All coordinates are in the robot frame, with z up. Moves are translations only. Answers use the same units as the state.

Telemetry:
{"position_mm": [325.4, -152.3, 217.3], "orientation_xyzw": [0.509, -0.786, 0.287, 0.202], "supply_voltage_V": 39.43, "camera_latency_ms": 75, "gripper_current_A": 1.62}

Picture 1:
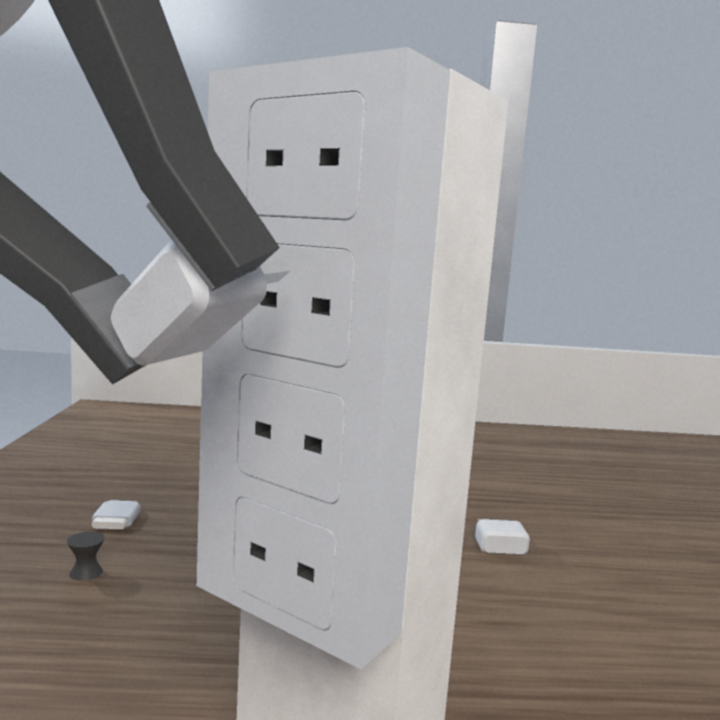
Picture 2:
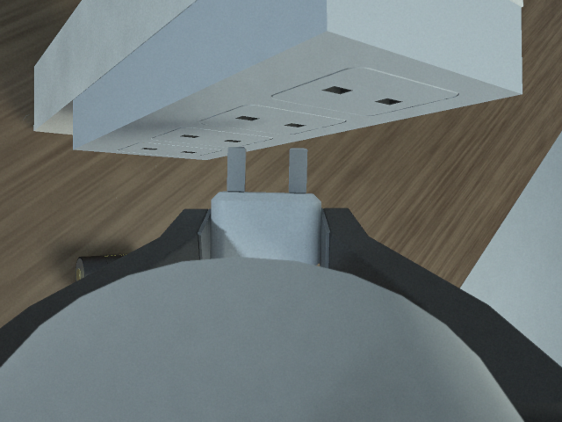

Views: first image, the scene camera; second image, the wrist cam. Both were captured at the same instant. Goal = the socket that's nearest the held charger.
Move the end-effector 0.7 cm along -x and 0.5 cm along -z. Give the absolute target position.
[318.4, -152.3, 212.3]
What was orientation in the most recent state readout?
[0.509, -0.786, 0.287, 0.202]
